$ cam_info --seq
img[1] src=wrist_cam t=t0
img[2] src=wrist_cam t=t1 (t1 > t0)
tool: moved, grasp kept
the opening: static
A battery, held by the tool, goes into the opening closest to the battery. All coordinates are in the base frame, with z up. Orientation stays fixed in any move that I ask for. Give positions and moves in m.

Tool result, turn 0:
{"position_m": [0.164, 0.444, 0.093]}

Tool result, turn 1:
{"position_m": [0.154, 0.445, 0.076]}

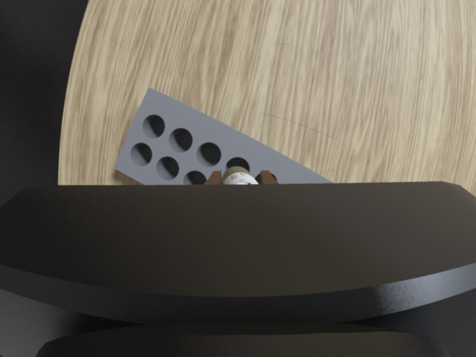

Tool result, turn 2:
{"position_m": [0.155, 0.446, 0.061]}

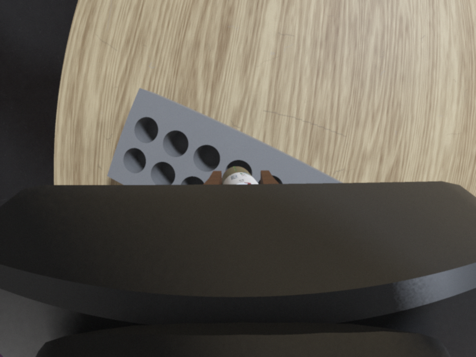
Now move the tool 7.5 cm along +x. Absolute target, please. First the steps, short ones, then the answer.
Now at [0.155, 0.446, 0.061]
Move by [0.075, 0.000, 0.000]
x: 0.155 + 0.075 = 0.230
y: 0.446 + 0.000 = 0.446
z: 0.061 + 0.000 = 0.061
So: [0.230, 0.446, 0.061]

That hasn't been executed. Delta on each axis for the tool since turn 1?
[0.001, 0.001, -0.015]
